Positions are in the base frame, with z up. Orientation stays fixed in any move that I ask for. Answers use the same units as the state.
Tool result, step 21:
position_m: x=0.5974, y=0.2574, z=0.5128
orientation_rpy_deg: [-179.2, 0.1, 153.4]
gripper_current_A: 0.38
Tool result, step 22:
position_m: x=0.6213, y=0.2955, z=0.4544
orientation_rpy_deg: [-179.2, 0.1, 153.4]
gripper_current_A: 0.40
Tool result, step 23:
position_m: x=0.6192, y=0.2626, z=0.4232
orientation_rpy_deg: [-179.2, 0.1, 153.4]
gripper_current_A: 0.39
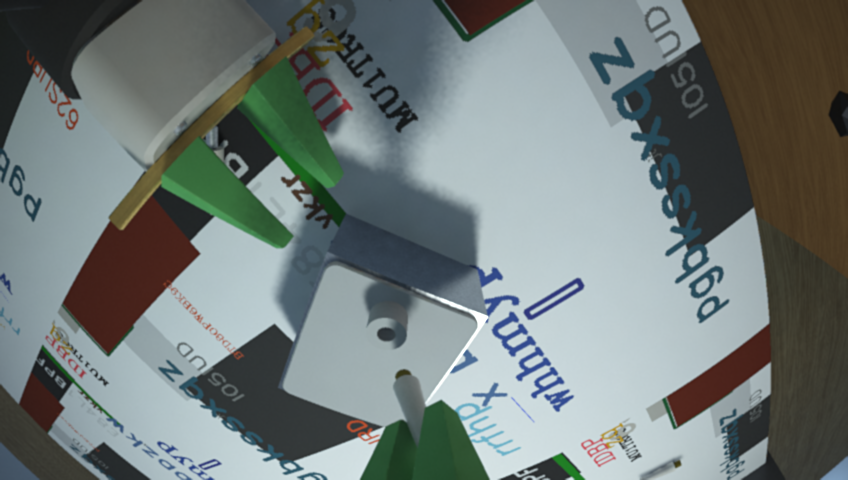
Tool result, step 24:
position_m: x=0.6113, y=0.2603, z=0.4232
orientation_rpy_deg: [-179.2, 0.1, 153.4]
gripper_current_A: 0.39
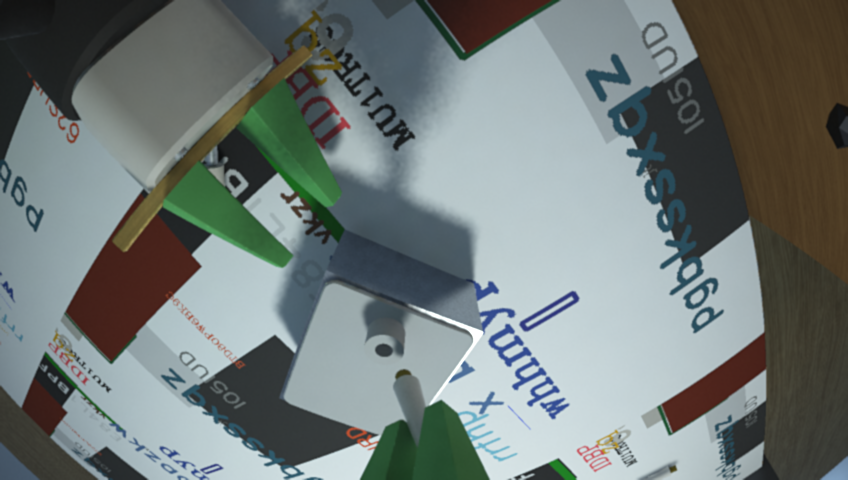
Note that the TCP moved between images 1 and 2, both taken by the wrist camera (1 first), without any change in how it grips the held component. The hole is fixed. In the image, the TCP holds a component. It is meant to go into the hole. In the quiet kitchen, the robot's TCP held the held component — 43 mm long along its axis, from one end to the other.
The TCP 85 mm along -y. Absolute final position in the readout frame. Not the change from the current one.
x=0.6113, y=0.1753, z=0.4232
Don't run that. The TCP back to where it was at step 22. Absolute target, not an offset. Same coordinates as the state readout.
x=0.6213, y=0.2955, z=0.4544
